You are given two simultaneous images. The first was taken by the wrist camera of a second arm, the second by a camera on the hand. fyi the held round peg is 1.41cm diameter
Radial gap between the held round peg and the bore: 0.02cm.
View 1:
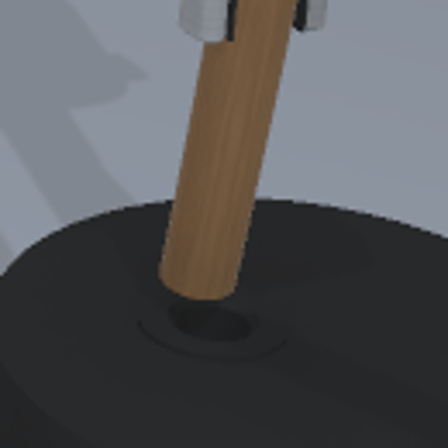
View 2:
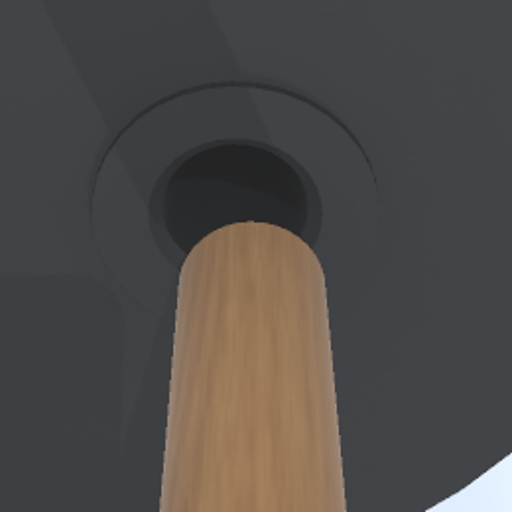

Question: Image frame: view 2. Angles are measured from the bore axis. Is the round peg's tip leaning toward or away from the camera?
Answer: It's leaning away from the camera.
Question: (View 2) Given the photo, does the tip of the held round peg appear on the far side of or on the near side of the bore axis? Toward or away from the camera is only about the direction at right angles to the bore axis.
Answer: Far side
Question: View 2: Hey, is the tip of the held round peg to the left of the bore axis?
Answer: No
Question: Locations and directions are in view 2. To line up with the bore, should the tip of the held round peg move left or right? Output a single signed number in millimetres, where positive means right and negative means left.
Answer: -1.5
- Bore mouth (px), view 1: [213, 318]
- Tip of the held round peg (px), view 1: [197, 278]
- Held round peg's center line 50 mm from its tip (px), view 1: [248, 33]
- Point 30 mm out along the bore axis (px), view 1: [232, 168]
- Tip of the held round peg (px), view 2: [251, 289]
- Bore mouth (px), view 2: [235, 215]
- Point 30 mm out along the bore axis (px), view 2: [236, 399]
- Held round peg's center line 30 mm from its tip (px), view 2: [252, 454]
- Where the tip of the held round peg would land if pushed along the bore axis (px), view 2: [251, 254]
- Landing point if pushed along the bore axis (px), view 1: [193, 308]
